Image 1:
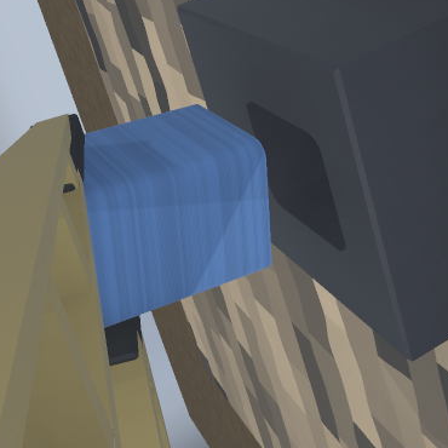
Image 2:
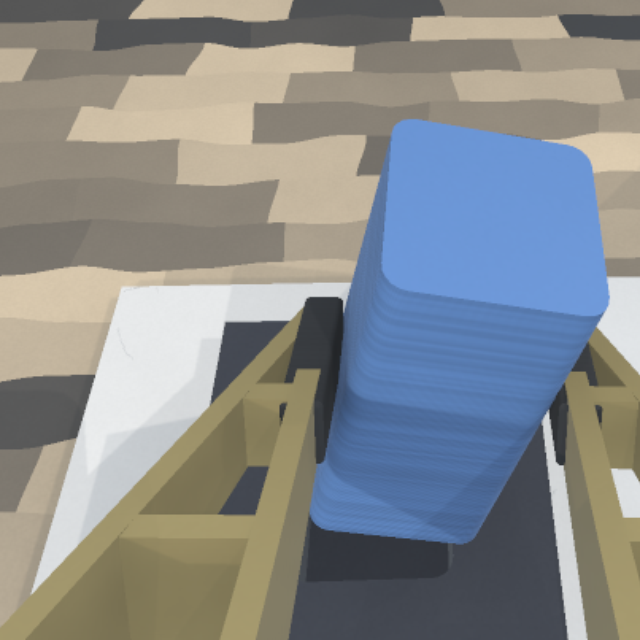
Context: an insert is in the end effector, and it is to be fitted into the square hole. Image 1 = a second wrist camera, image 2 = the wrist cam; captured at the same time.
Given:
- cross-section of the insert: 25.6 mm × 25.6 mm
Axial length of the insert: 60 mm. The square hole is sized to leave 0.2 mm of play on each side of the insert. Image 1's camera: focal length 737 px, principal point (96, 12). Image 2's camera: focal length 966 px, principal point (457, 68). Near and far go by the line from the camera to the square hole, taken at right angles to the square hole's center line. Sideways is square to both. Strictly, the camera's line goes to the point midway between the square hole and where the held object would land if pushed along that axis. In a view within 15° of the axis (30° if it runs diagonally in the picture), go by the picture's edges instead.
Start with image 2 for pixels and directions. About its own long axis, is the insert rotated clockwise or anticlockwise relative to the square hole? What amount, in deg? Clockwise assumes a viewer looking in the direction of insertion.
clockwise, 2 deg

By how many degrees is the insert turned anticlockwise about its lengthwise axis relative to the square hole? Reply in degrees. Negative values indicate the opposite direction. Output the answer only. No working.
-2

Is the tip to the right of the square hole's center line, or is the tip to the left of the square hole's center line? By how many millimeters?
right, 5 mm

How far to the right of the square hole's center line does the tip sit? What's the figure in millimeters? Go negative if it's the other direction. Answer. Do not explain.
+5

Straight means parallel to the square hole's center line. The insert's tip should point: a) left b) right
b

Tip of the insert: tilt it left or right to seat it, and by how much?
Right by 12°

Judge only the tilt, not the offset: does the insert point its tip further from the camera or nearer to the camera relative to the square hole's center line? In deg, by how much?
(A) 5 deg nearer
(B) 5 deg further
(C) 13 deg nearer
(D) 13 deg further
B

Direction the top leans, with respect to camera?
Toward the camera.
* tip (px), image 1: (229, 181)
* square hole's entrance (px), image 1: (293, 172)
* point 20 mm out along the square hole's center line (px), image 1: (206, 217)
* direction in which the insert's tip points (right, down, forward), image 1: [0.92, -0.19, 0.35]
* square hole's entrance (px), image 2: (371, 498)
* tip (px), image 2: (398, 452)
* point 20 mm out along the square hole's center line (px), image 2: (366, 430)
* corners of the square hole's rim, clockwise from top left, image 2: (299, 428), (448, 424), (453, 577), (284, 582)
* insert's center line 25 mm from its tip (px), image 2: (432, 368)
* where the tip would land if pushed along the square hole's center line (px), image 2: (400, 496)
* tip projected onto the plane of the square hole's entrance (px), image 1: (287, 152)

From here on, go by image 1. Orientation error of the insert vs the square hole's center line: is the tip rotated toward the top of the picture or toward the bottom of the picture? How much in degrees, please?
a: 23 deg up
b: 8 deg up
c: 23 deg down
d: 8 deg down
d

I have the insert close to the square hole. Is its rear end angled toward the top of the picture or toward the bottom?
Top
